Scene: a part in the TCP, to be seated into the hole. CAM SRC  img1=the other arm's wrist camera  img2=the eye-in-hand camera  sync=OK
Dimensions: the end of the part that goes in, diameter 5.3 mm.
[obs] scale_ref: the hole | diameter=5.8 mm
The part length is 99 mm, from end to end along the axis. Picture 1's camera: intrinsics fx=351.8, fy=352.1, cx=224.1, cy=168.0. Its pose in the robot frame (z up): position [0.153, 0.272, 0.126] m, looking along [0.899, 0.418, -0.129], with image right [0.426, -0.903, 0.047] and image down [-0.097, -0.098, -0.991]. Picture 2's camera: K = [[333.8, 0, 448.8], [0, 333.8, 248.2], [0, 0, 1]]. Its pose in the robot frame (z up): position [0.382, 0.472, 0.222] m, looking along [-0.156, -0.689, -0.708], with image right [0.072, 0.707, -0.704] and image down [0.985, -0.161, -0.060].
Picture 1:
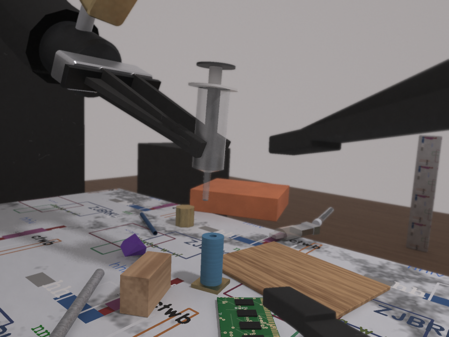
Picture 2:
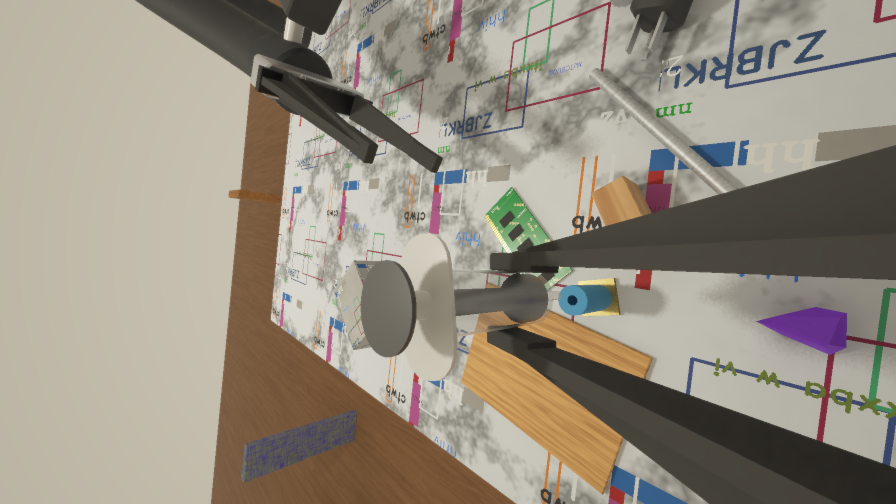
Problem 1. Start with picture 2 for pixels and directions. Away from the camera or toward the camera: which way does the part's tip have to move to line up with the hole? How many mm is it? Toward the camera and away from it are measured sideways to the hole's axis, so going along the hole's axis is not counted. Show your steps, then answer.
Picture 2: leading end at (558, 295), hole at (572, 300)
Picture 1: leading end at (205, 200), hole at (213, 235)
Let g be the gap along the axis, d the offset away from picture 2's camera, and s the offset downward in picture 2
s ≈ -3.4 mm
In picture 2 it looks 6.1 mm out along the axis: 0.42 g + 0.91 d + 0.02 s = 6.1
In picture 1 it looks 26.1 mm out along the axis: 0.95 g - 0.13 d + 0.29 s = 26.1
Solving: g = 27.7 mm, d = -6.0 mm
So: Away, 6.0 mm
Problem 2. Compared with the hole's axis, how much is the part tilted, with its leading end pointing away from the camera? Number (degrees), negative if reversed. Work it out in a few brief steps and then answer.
Leading end at (558, 295)
50 mm back along its center line: (492, 300)
If it were straight, that would be at (496, 300)
The difference has a component of 4.6 px away from the camera
At about 2.07 px/mm, that's 4.6 / 2.07 = 2.2 mm
Its tail end leans asin(2.2 / 50) = 3° that way, so its leading end points toward the camera
So: -3
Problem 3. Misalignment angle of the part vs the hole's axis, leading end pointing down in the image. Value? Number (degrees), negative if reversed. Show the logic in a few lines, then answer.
Leading end at (558, 295)
50 mm back along its center line: (492, 300)
If it were straight, that would be at (496, 300)
The difference has a component of 0.7 px up in the image
At about 2.62 px/mm, that's 0.7 / 2.62 = 0.3 mm
Its tail end leans asin(0.3 / 50) = 0° that way
So: 0
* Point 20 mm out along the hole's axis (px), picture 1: (214, 210)
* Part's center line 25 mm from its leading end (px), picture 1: (207, 167)
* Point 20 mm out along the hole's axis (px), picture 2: (555, 302)
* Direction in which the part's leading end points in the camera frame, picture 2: [0.74, 0.06, 0.68]
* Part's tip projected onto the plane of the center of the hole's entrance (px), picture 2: (582, 293)
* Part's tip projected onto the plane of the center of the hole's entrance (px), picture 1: (203, 235)
